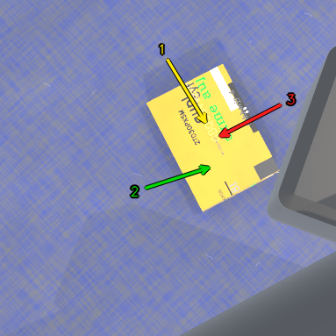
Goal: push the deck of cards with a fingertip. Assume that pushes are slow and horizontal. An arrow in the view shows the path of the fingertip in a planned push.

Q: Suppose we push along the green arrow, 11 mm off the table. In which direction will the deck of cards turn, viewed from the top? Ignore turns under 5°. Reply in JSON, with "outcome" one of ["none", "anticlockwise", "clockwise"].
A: {"outcome": "anticlockwise"}
